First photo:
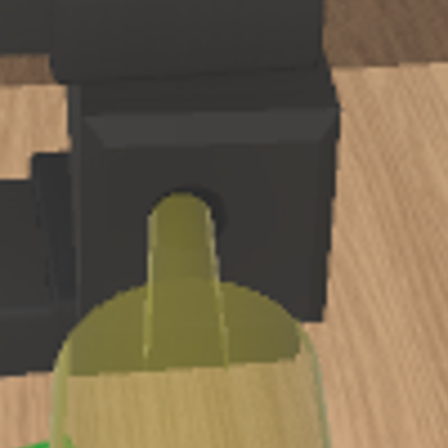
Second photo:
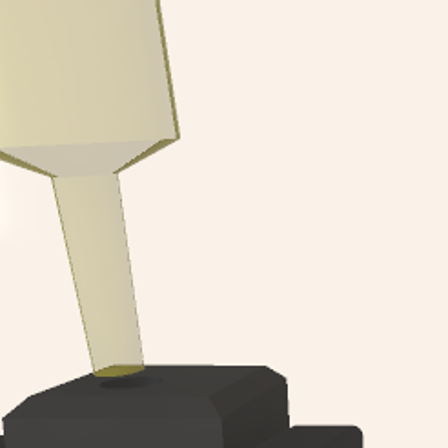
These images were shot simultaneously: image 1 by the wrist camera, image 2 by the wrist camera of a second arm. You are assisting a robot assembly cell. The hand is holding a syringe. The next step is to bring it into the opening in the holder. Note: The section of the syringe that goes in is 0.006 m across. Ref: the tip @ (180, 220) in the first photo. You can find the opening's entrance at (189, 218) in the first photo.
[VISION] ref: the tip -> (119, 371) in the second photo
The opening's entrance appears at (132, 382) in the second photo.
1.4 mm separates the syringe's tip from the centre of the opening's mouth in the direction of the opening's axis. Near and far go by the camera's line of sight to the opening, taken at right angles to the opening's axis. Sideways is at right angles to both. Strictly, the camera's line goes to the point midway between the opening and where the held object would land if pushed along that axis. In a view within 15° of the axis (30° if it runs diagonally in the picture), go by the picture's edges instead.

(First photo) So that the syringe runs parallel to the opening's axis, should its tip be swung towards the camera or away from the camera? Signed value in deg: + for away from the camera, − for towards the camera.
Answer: -4
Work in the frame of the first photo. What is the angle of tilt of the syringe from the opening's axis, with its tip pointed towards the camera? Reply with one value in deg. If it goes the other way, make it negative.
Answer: -4
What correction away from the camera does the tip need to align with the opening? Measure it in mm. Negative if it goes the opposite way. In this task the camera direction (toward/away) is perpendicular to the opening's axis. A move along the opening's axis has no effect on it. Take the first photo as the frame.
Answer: +0.9
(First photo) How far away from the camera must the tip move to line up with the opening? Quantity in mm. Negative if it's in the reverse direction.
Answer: +0.9
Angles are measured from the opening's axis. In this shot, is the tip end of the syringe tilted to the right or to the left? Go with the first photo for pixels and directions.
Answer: It's tilted to the right.
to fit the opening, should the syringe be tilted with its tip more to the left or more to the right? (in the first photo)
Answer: left
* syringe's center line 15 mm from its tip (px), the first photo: (184, 326)
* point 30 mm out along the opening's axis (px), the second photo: (105, 83)
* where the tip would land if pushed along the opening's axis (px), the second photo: (120, 384)
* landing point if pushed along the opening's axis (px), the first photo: (179, 210)
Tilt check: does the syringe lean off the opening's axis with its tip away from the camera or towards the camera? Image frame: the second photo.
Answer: away
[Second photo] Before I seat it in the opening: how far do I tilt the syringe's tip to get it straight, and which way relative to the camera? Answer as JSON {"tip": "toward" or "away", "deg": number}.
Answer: {"tip": "toward", "deg": 2}
